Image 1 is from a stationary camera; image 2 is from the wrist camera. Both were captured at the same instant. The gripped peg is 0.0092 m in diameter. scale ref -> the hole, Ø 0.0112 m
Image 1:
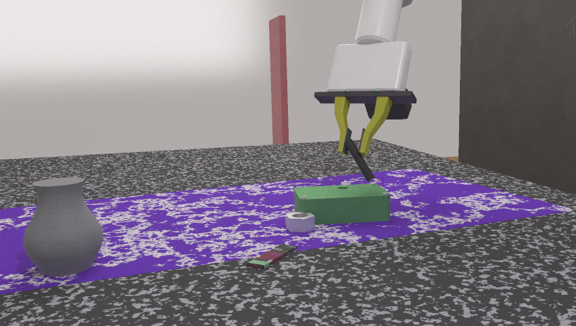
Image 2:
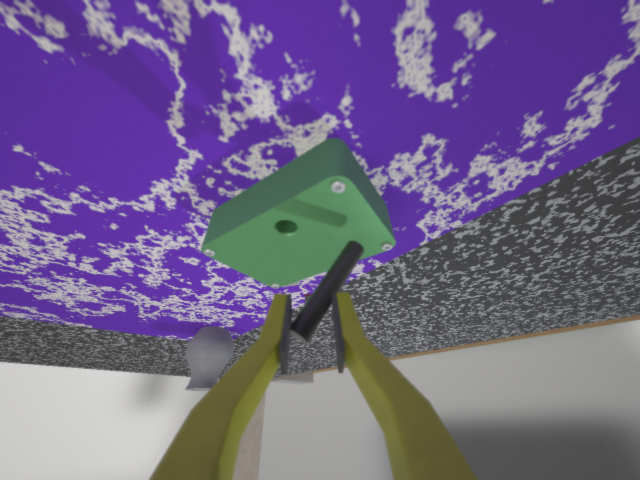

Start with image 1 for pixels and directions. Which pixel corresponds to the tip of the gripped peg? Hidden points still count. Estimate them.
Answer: (371, 179)

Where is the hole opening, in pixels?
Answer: (342, 187)

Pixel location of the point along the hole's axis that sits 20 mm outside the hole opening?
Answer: (342, 169)

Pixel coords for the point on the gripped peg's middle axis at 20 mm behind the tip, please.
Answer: (361, 163)

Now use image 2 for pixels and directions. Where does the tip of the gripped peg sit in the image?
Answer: (355, 247)

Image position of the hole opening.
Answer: (286, 228)

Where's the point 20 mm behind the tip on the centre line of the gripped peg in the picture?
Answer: (335, 278)

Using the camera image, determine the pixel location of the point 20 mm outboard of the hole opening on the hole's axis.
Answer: (283, 262)

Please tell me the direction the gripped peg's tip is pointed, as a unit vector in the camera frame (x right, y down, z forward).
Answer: [0.53, -0.68, 0.51]

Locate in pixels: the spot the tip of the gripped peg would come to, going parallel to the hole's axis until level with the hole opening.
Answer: (353, 229)

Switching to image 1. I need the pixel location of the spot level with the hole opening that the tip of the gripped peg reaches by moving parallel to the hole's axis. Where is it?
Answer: (371, 190)

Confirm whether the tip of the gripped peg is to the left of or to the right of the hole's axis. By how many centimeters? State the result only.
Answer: 3.06 cm right

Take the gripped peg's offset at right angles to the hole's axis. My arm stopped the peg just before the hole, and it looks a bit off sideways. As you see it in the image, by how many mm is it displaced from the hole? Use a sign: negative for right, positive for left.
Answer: -30.6 mm

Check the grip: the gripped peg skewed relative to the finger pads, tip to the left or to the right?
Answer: right

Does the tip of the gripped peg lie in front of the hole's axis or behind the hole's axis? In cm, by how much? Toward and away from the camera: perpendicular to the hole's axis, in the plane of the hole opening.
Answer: 1.44 cm in front

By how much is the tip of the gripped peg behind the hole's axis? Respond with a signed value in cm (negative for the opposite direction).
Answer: -1.44

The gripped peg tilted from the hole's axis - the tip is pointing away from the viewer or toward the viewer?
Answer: toward

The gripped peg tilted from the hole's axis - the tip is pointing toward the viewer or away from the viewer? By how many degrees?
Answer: 15° toward

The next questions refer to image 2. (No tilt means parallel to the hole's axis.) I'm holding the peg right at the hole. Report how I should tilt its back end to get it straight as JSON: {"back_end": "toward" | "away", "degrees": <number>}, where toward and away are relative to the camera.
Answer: {"back_end": "away", "degrees": 2}

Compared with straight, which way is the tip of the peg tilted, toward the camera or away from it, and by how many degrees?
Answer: Away from the camera, 2°
